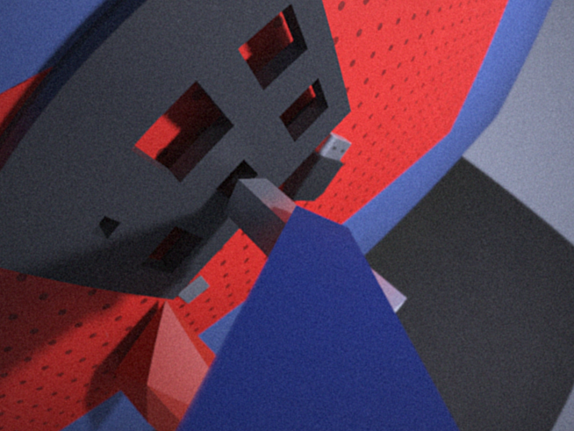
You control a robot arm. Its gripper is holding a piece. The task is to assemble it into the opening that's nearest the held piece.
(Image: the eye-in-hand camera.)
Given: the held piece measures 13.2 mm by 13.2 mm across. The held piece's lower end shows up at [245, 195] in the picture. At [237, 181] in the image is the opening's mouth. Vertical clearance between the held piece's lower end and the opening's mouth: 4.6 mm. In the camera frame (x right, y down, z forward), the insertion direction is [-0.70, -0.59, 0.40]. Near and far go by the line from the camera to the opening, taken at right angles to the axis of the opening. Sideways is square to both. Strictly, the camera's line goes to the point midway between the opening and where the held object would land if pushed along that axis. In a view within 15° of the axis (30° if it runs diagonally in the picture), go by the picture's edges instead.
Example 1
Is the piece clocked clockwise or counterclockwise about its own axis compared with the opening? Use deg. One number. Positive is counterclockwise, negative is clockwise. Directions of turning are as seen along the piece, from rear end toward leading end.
30
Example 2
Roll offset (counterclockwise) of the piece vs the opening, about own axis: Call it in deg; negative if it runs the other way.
30
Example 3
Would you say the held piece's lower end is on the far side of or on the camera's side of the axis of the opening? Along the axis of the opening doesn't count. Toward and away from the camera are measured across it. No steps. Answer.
far side
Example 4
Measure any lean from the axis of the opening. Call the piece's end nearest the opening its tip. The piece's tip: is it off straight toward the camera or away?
Away, by 5°.
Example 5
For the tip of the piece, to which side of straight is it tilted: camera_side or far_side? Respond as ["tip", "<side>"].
["tip", "far_side"]
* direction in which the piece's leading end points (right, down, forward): [-0.69, -0.55, 0.47]
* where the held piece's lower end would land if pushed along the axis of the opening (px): [237, 186]
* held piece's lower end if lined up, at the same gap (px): [246, 189]
